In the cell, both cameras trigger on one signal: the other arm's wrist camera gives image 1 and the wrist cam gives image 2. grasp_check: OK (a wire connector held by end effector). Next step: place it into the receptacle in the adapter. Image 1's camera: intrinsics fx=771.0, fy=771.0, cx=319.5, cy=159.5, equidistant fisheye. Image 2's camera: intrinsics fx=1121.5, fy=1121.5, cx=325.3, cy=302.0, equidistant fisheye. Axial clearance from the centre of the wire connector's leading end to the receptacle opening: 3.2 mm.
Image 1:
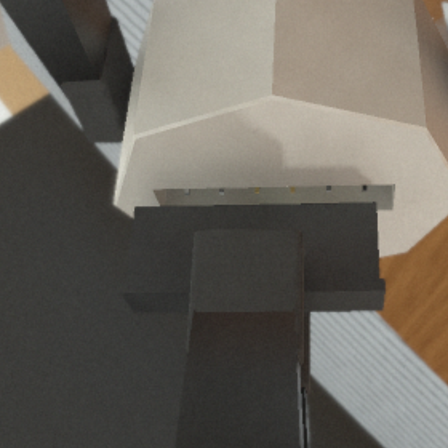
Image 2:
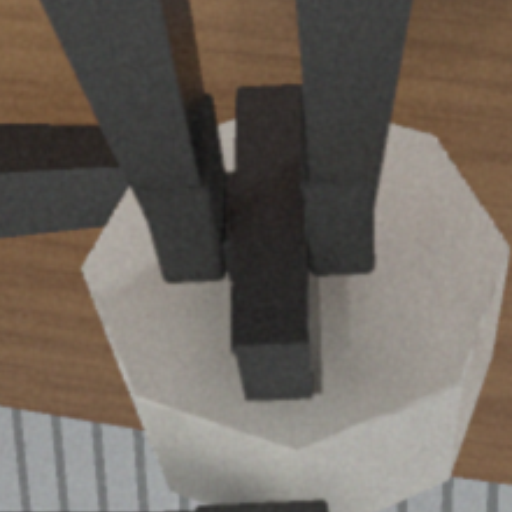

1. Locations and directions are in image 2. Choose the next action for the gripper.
Shift the wire connector 1.1 mm right and 2.8 mm away from the camera. Then slide it straight in.

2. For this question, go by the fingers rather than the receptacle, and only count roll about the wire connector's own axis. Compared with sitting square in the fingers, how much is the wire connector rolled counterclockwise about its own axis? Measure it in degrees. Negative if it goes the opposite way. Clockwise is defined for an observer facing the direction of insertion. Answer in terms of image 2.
0
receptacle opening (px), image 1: (274, 200)
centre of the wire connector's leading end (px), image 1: (256, 215)
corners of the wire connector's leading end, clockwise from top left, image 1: (134, 205), (376, 201), (375, 224), (146, 228)
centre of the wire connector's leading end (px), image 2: (278, 273)
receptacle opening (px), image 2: (285, 268)
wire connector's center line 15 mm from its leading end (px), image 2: (269, 204)
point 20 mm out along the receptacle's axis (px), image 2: (274, 177)
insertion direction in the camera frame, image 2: [0.04, 0.54, 0.84]
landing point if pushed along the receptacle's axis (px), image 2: (279, 286)
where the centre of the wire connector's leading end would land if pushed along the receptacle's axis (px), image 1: (257, 198)

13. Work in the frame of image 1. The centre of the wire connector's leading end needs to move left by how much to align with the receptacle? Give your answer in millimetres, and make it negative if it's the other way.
-2.9

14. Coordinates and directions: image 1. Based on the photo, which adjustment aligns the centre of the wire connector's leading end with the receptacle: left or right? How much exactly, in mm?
right, 2.9 mm
